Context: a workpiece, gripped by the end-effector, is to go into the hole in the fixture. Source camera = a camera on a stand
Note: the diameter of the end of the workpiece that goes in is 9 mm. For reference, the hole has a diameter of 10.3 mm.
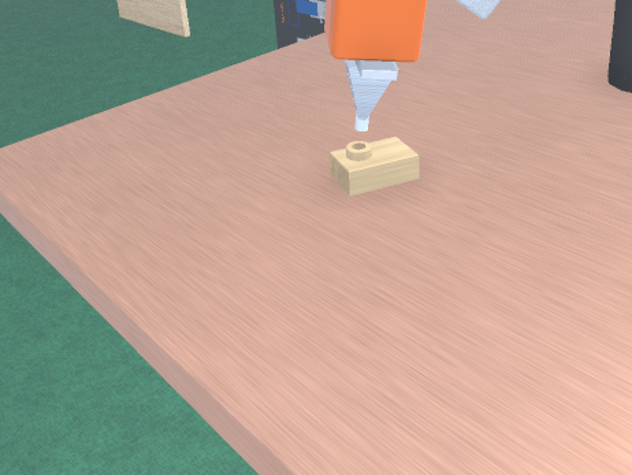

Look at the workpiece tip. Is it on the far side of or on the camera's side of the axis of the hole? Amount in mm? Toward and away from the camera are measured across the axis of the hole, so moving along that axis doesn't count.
Hard to tell from this view: probably between 9.0 mm to the camera's side and 1.0 mm to the far side. A closer look or another angle would help.

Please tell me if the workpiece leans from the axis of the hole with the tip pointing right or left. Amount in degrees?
Can't tell exactly from this view: probably between 16 deg left and 14 deg right. I'd look again from closer, or from another side.

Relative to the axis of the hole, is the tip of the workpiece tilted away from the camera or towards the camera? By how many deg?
Hard to tell from this view: somewhere between 21 deg towards and 9 deg away. I'd look again from closer, or from another side.
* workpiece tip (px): (361, 128)
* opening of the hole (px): (358, 146)
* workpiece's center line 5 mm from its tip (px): (361, 122)
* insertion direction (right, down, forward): [0.10, 0.90, 0.43]
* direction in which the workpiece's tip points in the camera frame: [-0.03, 0.91, 0.40]
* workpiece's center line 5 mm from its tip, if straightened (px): (361, 122)
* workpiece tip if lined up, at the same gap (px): (357, 126)
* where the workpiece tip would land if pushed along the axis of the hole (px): (362, 148)
